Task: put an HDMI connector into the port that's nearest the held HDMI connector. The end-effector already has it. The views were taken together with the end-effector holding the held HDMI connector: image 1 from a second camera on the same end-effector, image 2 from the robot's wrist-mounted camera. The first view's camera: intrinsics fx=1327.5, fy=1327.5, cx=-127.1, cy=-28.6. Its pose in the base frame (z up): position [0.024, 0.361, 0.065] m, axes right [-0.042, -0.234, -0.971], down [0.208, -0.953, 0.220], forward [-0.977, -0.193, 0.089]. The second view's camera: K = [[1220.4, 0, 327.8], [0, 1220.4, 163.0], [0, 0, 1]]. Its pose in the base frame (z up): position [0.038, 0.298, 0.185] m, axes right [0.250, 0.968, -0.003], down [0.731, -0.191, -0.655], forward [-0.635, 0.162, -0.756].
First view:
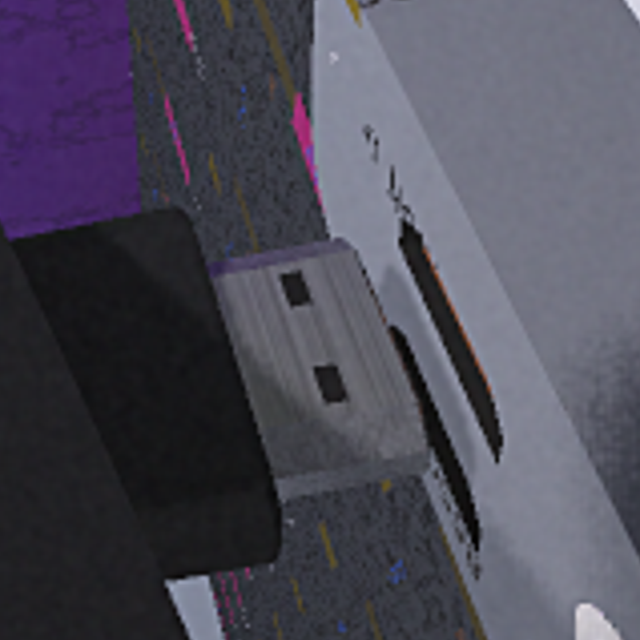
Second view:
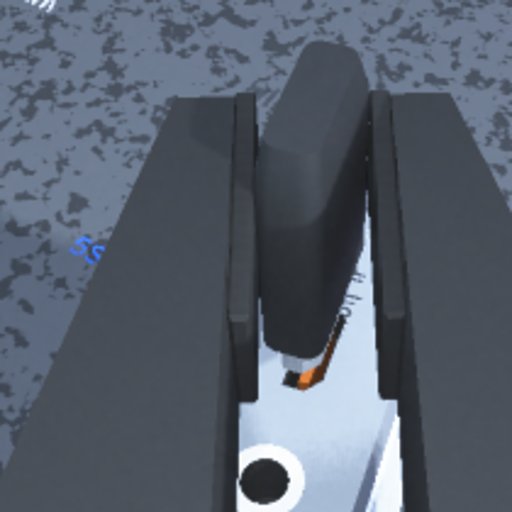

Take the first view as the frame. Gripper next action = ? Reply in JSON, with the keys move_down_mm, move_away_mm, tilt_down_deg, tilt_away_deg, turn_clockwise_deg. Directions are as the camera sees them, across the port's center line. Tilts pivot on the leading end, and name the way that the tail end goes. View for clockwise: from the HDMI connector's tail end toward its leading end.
{"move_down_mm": -0.1, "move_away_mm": 0.0, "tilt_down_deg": 0, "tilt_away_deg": 0, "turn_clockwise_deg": 0}
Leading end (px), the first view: x=385, y=340
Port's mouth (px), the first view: x=448, y=326
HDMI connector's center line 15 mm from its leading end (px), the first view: x=130, y=389
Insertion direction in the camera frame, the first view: [0.97, -0.22, -0.09]
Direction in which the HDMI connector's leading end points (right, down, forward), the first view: [0.97, -0.22, -0.09]
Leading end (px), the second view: x=315, y=330
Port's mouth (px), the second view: x=316, y=344
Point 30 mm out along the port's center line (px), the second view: x=314, y=205
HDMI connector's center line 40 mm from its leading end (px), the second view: x=312, y=125
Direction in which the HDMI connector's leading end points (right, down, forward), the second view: [0.00, 0.66, 0.76]
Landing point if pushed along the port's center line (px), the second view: x=316, y=345
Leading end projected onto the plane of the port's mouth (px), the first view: x=448, y=328
